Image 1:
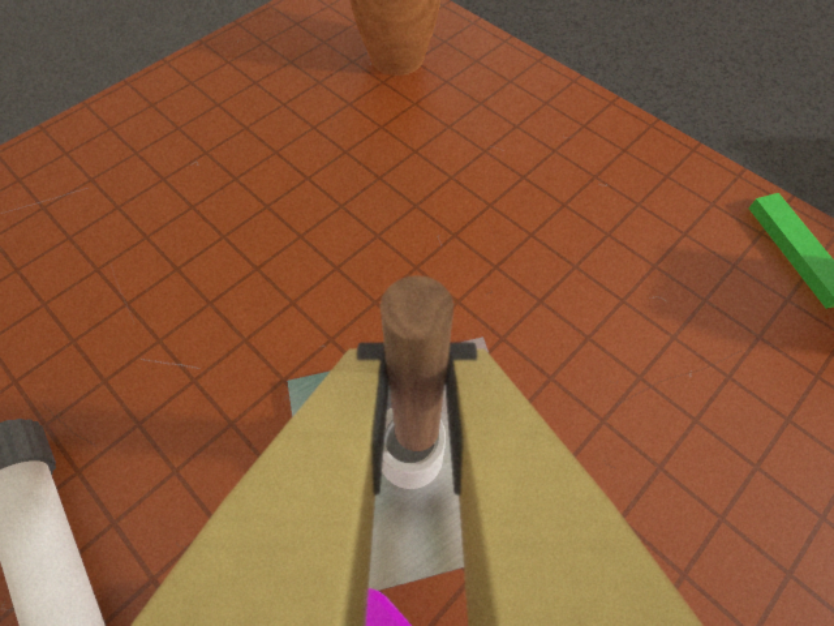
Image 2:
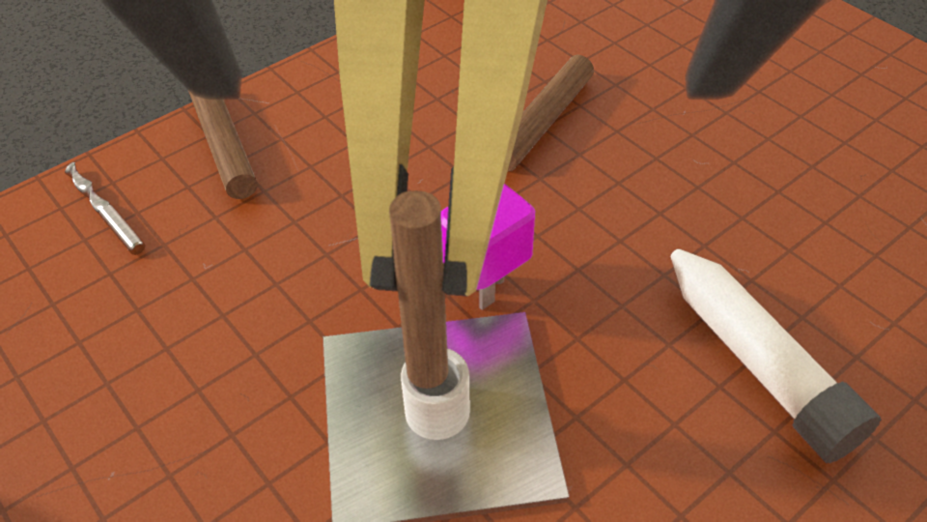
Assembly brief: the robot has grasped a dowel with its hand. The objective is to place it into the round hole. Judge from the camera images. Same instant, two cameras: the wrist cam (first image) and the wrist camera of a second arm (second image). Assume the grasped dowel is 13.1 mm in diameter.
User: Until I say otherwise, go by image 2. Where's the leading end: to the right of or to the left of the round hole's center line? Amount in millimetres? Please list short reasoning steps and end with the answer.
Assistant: Leading end at (427, 370), round hole at (435, 374)
Gap along the axis ≈ 3.4 mm
Pushed straight in, it lands at (428, 376)
Its miss has a component of 7.2 px to the left
Scale that way ≈ 3.17 px/mm
Offset = 7.2 / 3.17 = 2.3 mm
=> 2.3 mm left
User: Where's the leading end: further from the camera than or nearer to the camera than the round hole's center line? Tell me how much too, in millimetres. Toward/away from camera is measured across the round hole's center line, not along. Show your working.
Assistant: Image 2: leading end at (427, 370), round hole at (435, 374)
Image 1: leading end at (416, 429), round hole at (409, 436)
Let g be the gap along the axis, d the offset away from image 2's camera, and s the offset to the right in image 2
s ≈ -2.3 mm
In image 2 it looks 1.2 mm out along the axis: 0.56 g + 0.83 d + 0.01 s = 1.2
In image 1 it looks 2.0 mm out along the axis: 0.28 g - 0.95 d - 0.13 s = 2.0
Solving: g = 3.4 mm, d = -0.8 mm
=> 0.8 mm nearer
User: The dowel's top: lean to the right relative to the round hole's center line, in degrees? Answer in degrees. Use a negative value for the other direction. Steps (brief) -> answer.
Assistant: Leading end at (427, 370)
50 mm back along its center line: (419, 266)
If it were straight, that would be at (419, 266)
The difference has a component of 0.0 px to the left
At about 3.69 px/mm, that's 0.0 / 3.69 = 0.0 mm
Its top leans asin(0.0 / 50) = 0° that way
=> 0
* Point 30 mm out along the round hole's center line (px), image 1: (408, 401)
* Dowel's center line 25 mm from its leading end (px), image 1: (416, 399)
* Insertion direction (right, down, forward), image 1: [0.00, 0.49, 0.87]
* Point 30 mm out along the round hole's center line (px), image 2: (431, 316)
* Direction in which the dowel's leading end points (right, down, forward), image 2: [0.01, 0.66, 0.76]
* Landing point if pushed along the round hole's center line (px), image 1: (416, 432)
